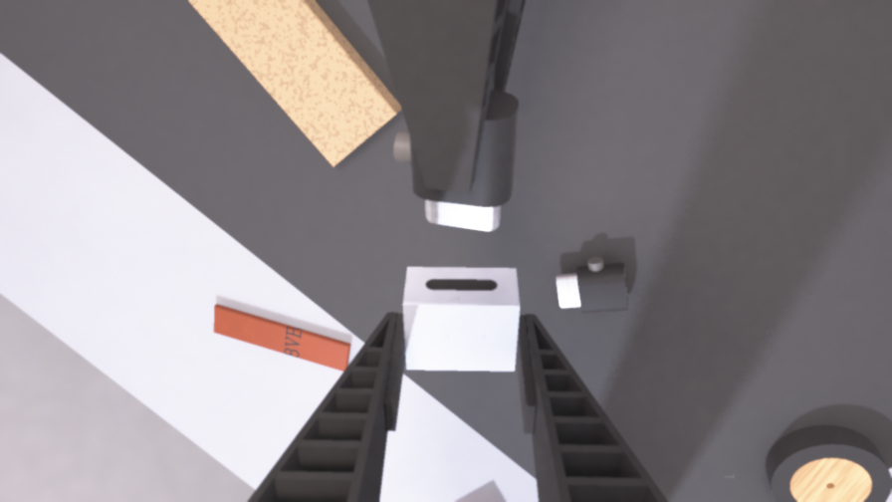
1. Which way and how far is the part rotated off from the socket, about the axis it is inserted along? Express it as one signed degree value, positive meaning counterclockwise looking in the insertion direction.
-12°
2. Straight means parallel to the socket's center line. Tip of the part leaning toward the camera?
No
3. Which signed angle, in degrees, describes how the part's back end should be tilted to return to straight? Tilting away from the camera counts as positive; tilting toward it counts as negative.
+3°
